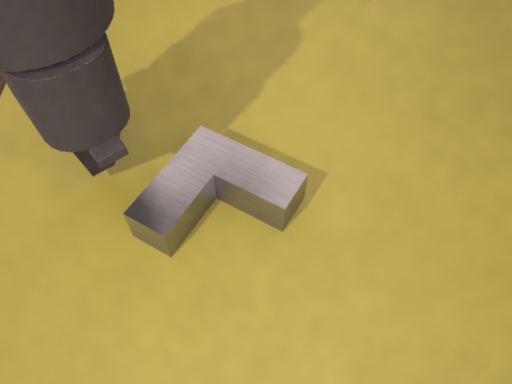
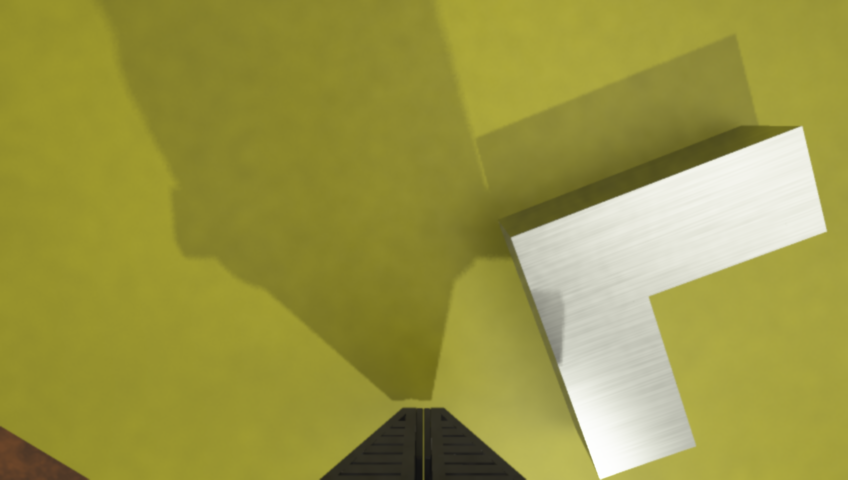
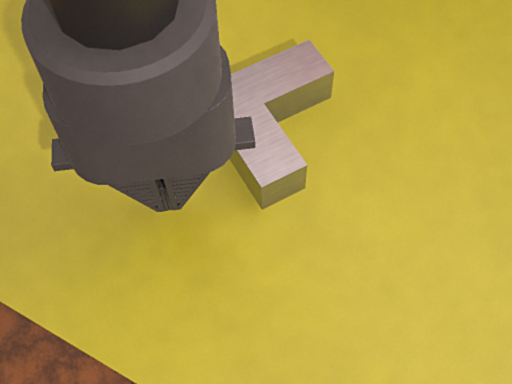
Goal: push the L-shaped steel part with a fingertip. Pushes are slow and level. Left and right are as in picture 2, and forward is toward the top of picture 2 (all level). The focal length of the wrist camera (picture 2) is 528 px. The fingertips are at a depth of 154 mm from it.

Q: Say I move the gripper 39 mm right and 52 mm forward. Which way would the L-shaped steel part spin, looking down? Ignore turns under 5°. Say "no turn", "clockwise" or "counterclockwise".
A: clockwise

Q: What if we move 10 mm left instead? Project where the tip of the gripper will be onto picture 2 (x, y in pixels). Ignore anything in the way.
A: (389, 429)

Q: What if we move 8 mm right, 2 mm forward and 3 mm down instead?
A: (449, 416)
